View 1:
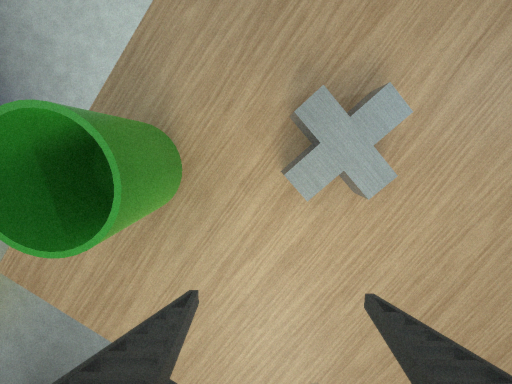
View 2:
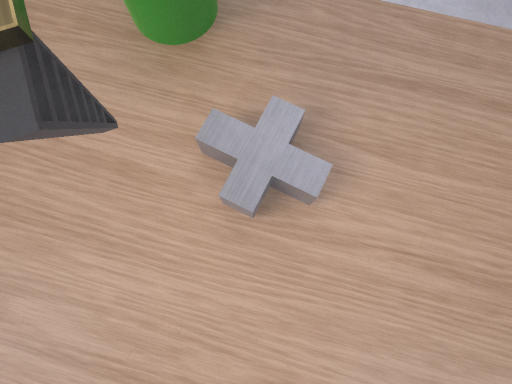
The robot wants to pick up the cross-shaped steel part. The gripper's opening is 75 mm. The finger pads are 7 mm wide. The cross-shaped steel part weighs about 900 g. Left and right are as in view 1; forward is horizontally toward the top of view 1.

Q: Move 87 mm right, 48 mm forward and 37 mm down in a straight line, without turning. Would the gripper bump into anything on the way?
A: No
